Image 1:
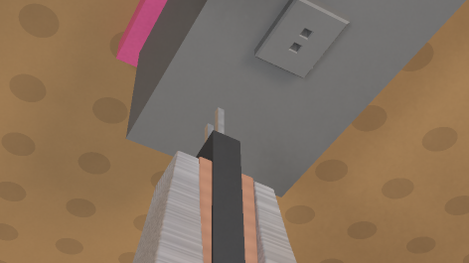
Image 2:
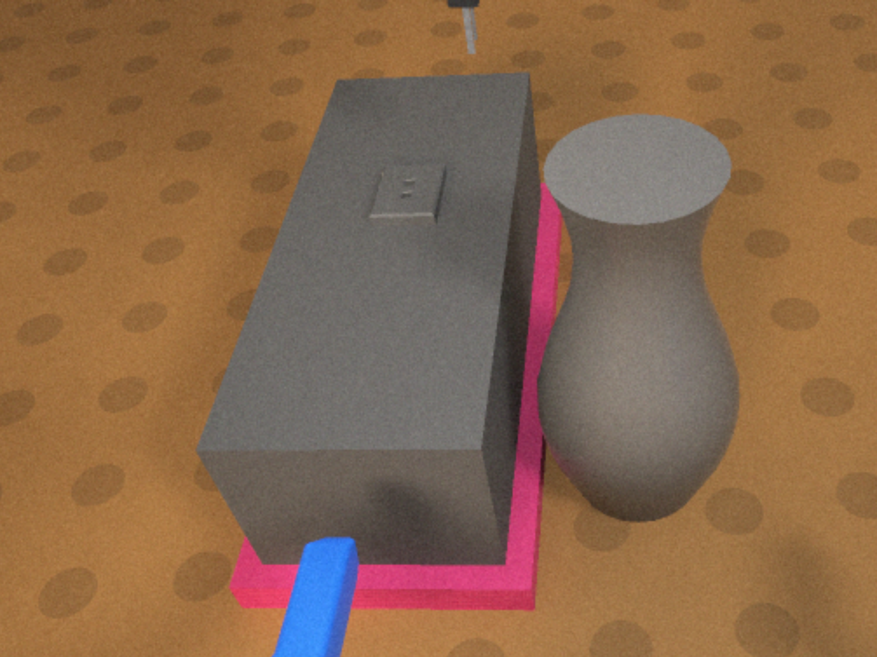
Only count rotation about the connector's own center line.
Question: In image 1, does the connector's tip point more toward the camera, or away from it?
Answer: Away
